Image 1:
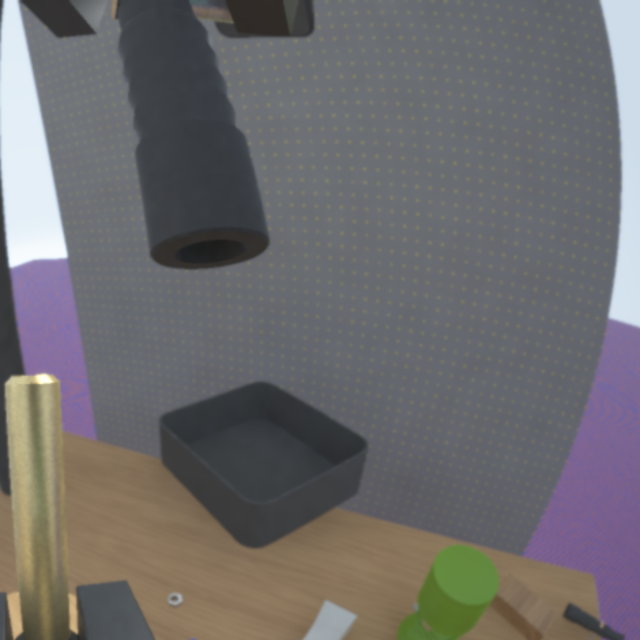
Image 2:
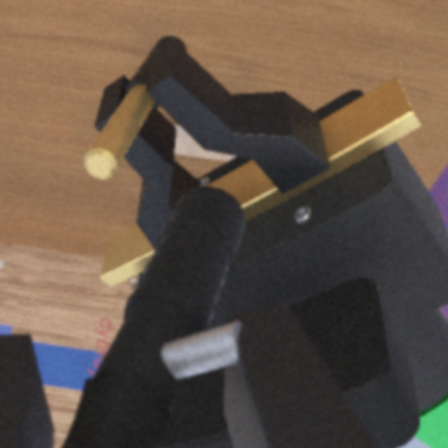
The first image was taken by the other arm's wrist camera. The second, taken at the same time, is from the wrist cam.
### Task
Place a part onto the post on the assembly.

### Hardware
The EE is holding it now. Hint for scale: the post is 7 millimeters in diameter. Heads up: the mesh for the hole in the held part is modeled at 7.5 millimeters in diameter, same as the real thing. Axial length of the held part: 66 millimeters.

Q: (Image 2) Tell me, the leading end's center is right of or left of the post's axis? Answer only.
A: Right
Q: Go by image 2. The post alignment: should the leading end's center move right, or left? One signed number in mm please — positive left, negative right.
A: 23
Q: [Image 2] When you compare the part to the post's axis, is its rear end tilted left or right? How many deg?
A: Left, 5°
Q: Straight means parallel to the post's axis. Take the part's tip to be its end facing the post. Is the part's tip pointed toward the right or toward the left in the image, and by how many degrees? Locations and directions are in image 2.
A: Toward the right, 5°
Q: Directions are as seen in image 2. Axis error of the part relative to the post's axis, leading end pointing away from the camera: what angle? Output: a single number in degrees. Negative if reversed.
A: 1
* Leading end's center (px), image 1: (210, 252)
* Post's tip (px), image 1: (32, 375)
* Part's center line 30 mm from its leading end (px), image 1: (163, 39)
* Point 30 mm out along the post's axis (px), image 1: (23, 157)
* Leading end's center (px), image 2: (210, 217)
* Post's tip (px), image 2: (98, 165)
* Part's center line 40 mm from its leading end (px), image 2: (139, 376)
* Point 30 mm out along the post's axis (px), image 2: (43, 254)
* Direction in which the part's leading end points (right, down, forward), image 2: [0.29, -0.32, 0.90]
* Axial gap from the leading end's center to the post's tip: 12 mm
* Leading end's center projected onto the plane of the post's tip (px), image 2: (218, 183)
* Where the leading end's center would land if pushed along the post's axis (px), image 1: (218, 369)
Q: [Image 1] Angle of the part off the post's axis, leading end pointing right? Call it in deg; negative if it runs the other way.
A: 3
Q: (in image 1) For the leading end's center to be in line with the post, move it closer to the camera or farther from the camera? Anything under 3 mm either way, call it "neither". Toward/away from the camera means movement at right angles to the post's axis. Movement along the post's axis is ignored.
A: Farther
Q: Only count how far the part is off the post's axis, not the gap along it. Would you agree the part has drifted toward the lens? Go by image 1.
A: Yes
